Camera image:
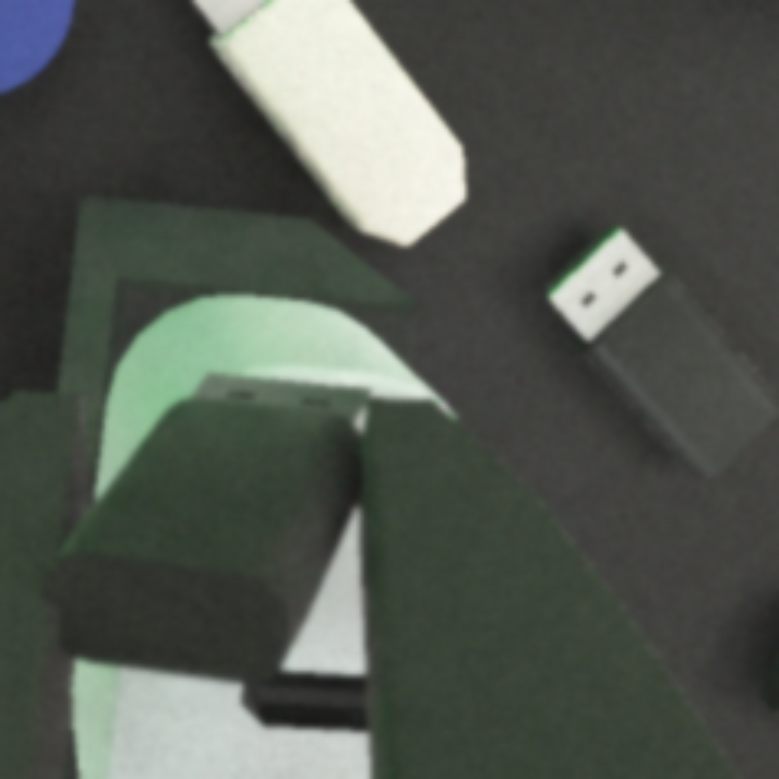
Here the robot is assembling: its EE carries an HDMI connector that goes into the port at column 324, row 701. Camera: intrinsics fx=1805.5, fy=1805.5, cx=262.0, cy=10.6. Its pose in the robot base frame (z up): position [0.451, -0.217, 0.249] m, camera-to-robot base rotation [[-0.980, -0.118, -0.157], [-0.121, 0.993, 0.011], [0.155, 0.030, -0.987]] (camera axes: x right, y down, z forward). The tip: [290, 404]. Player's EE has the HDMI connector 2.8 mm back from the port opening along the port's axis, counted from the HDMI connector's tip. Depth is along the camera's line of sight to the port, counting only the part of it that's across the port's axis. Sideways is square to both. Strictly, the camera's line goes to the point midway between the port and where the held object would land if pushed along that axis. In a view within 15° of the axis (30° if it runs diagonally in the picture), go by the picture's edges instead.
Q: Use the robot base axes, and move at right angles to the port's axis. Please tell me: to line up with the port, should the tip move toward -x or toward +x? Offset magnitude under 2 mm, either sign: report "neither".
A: -x

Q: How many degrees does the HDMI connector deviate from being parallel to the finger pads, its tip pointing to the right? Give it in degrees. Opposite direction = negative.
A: 14

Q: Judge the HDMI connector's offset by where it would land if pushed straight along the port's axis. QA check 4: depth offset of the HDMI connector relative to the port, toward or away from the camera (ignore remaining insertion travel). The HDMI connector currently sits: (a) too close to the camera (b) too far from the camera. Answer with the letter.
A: a

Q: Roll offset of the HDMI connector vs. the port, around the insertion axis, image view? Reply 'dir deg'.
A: ccw 7

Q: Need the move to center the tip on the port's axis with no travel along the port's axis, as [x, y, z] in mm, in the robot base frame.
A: [-6.7, 25.8, 0.0]

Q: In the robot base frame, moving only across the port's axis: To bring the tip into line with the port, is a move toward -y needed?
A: No

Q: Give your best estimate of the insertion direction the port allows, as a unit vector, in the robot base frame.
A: [0.00, 0.00, -1.00]

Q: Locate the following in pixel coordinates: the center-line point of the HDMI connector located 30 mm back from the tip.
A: [187, 577]

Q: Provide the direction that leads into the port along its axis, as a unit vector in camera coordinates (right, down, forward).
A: [-0.15, -0.03, 0.99]

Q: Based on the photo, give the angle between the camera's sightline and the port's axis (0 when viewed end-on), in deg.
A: 25 degrees

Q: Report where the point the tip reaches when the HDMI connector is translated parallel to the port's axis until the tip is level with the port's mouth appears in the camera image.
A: [284, 396]

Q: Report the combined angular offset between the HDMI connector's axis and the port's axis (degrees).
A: 25 degrees
